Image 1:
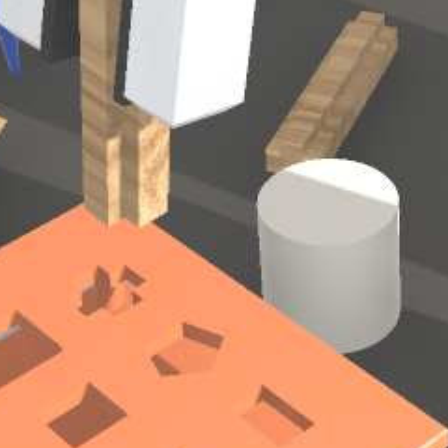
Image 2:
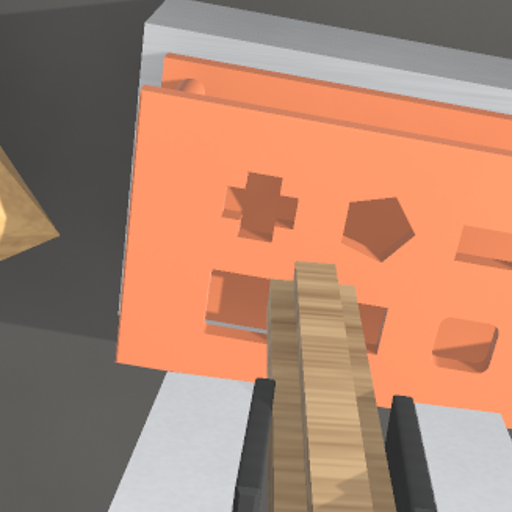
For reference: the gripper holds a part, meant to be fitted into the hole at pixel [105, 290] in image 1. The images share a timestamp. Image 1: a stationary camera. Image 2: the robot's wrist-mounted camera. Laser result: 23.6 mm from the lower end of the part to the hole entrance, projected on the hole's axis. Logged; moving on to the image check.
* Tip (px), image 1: (126,203)
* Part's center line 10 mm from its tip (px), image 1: (126,151)
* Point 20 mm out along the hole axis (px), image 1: (93,191)
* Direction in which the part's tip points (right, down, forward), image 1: [-0.03, 0.83, 0.55]
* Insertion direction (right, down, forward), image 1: [0.06, 0.86, 0.50]
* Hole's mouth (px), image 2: (259,207)
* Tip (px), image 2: (310,297)
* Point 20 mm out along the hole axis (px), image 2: (245,267)
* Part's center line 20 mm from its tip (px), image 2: (318,381)
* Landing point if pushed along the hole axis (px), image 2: (318,223)
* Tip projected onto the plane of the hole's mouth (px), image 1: (139,322)
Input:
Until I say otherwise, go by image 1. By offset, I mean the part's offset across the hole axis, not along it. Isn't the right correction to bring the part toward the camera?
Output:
No
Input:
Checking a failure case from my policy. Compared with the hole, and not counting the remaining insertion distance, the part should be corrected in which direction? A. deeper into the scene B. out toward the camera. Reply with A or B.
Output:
A
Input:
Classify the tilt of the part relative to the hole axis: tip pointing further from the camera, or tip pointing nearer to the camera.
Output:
Further
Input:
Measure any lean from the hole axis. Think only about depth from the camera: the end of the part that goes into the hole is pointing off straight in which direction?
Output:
Away from the camera
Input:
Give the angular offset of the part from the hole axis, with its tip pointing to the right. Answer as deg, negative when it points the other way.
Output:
-4
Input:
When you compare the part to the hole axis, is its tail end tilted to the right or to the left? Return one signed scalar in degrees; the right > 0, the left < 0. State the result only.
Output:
4
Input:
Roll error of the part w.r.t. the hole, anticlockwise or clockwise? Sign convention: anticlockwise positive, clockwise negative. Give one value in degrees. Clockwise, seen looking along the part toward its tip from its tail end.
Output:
3
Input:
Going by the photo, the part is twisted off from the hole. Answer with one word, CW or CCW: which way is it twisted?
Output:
CCW
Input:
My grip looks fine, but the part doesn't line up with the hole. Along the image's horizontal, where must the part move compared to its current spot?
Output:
To the left of it.
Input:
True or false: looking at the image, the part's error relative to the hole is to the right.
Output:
True
